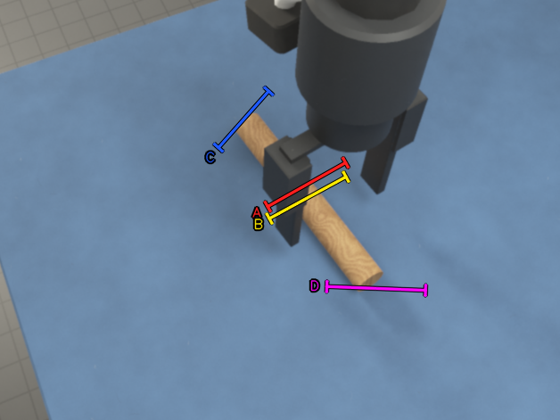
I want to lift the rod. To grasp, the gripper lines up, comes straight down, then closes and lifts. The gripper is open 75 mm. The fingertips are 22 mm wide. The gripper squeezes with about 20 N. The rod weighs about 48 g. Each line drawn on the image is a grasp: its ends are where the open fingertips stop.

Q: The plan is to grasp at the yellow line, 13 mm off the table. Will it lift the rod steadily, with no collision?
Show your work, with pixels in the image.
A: Open fingertips: (269, 218) and (346, 176)
Way in: clear.
The fingers overlap it by 11 mm from their tips.
Width at the pads: 23 mm
Once gripped, the pads press on it about 5° from head-on.
Weight: about 48 g
Center of mass: (305, 197), 1 mm horizontally from the middle of where it's gripped
The pads can hold that.
Answer: Yes.
